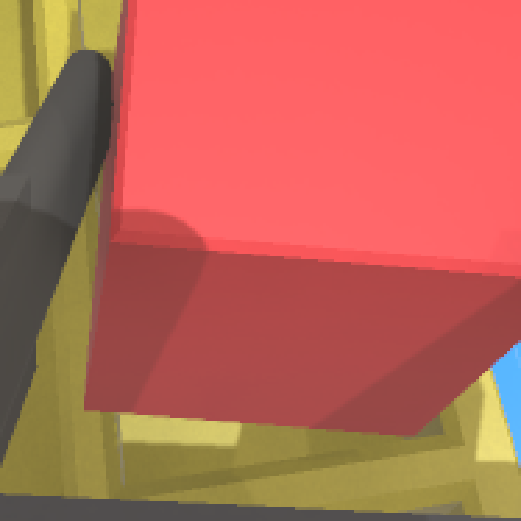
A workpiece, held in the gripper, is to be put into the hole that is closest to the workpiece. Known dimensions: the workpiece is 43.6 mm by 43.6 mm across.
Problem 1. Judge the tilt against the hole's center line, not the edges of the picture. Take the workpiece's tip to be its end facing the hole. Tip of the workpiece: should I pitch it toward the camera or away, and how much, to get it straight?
Away, 2°

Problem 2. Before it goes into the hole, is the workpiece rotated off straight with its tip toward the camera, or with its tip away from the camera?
It's rotated with its tip toward the camera.

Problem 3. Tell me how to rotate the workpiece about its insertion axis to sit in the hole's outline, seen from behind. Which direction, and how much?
Counterclockwise, 11 degrees

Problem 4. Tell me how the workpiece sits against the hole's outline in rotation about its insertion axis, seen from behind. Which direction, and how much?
Clockwise, 11 degrees

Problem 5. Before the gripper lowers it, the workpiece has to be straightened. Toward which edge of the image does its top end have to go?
Left

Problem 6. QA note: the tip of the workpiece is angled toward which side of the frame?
Left

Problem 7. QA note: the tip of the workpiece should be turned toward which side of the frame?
Right

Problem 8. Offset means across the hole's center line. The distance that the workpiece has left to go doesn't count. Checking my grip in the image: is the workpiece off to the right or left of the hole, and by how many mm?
Left, 2 mm
